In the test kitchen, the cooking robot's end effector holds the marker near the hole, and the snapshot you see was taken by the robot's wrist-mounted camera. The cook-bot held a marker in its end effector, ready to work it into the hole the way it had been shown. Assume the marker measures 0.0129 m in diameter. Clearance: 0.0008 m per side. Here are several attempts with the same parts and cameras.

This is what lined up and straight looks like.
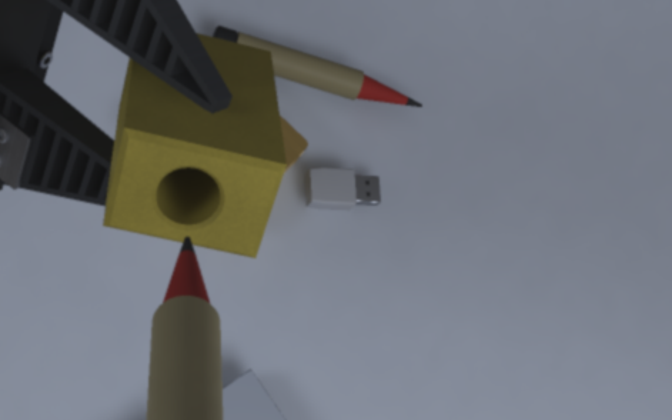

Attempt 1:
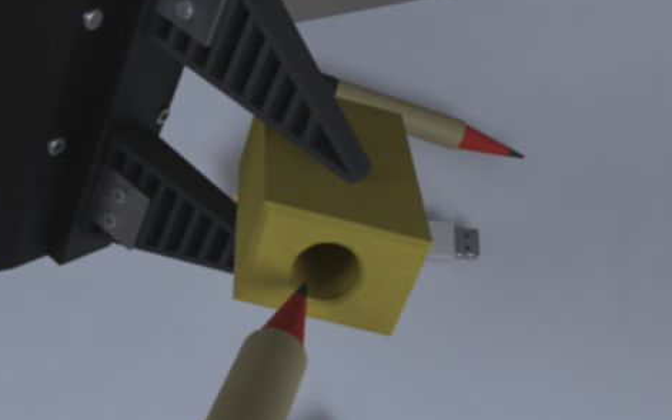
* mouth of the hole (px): [325, 274]

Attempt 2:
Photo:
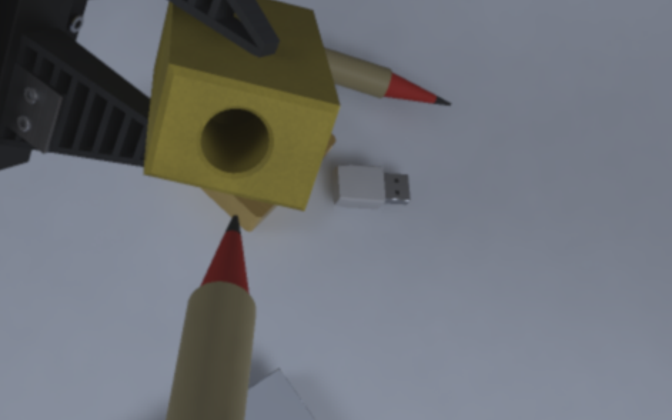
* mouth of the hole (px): [235, 143]

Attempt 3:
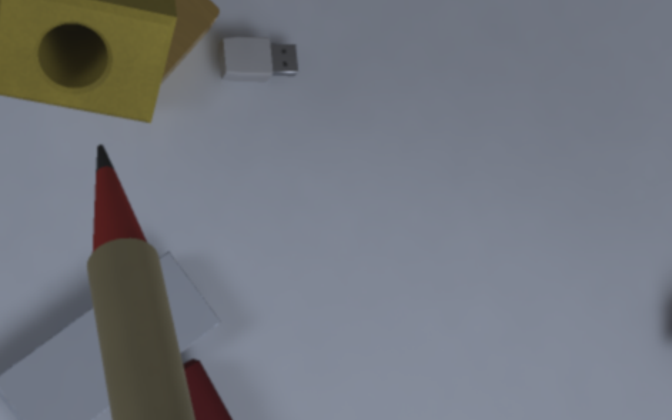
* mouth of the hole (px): [73, 58]

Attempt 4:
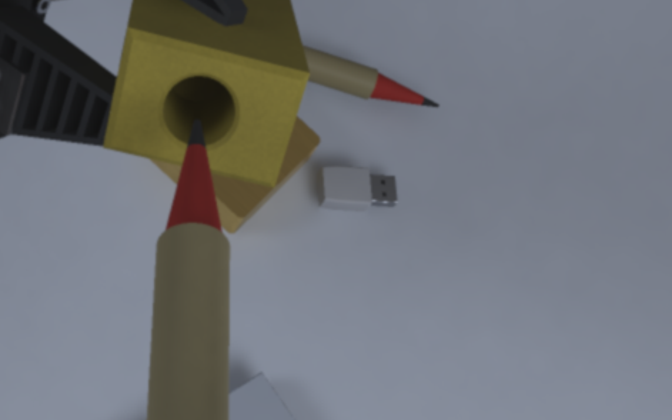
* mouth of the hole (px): [199, 113]

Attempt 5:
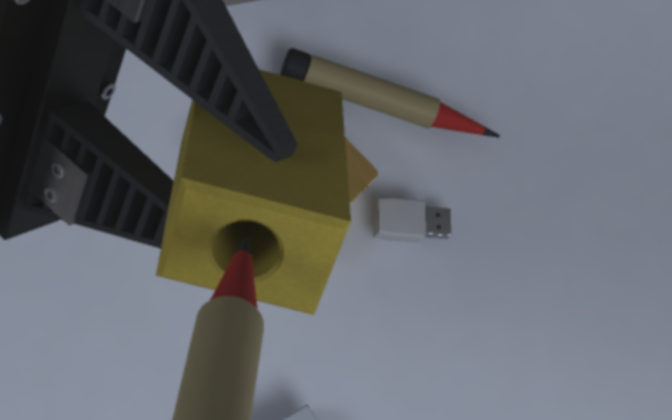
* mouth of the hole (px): [245, 252]

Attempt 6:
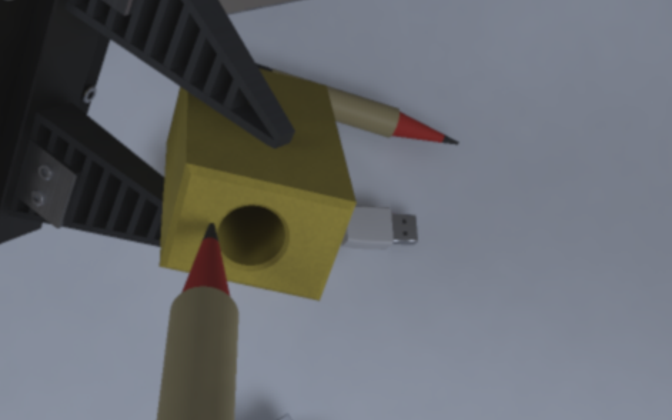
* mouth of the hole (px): [251, 238]

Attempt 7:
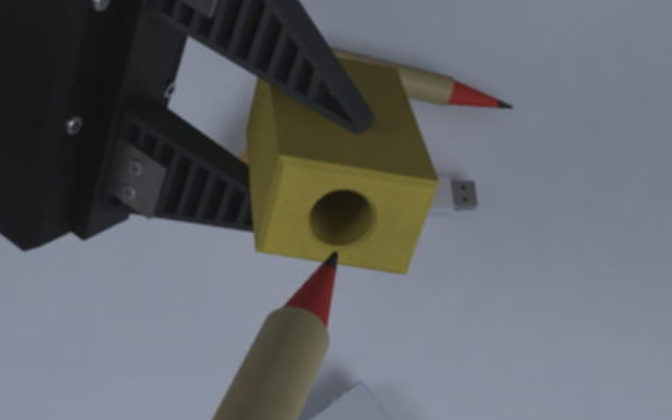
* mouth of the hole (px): [341, 220]
